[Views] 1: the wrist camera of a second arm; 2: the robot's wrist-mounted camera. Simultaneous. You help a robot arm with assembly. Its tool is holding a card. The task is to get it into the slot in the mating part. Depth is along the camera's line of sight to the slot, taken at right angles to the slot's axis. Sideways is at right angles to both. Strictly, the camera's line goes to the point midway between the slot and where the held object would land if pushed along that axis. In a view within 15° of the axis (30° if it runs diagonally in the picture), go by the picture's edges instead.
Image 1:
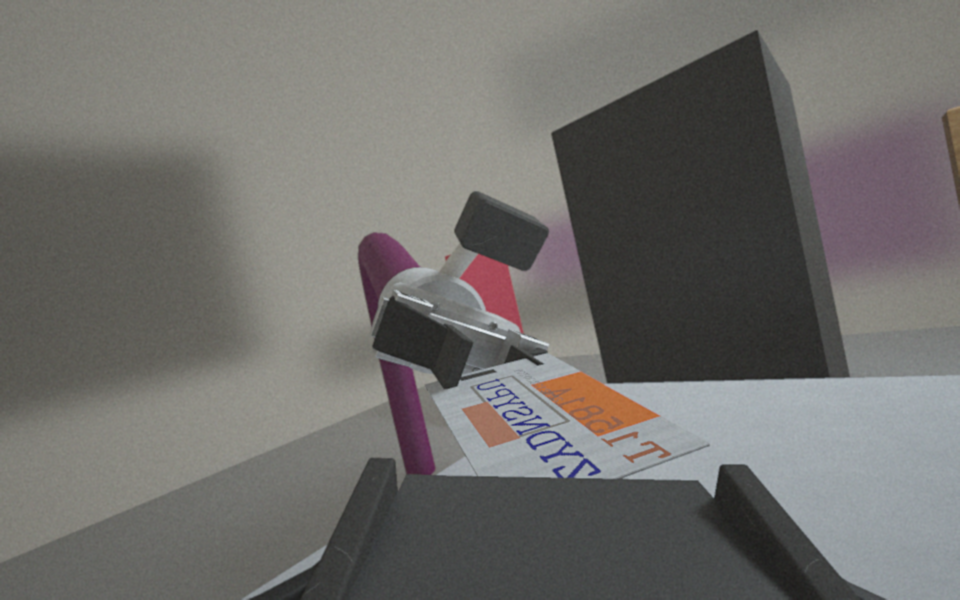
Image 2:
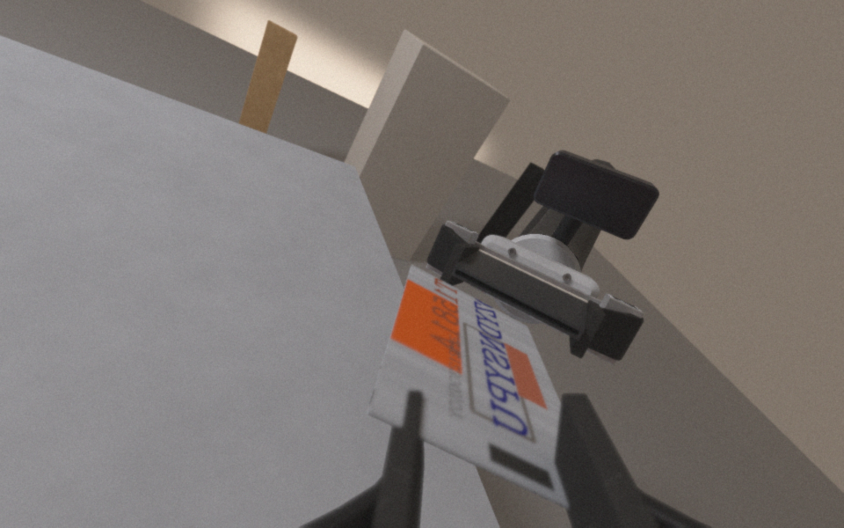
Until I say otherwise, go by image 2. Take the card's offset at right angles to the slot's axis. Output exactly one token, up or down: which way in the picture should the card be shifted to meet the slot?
down

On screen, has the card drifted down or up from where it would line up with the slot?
Up

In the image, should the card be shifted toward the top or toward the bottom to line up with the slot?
Toward the bottom

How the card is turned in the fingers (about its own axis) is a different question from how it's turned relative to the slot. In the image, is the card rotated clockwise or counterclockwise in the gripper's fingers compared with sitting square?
clockwise

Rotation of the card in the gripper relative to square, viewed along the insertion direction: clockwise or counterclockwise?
Clockwise

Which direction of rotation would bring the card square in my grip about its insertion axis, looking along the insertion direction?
Counterclockwise

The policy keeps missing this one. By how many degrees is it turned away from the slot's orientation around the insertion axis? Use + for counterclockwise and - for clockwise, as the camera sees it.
-8.7°

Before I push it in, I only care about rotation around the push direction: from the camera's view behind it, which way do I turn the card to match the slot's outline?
Counterclockwise

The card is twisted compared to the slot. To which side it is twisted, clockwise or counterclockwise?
Clockwise

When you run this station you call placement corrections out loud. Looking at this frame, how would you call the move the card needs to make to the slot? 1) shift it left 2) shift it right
2

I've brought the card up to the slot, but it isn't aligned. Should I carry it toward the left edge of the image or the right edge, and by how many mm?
The right edge, 16 mm

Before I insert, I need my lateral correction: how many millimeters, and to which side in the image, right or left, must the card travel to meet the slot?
16 mm, right

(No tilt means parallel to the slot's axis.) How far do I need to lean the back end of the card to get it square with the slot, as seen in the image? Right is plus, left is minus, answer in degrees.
-21.0°

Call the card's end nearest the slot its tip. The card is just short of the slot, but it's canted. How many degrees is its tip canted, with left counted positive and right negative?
+21.0°

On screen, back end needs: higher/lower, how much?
Higher, 4.4°
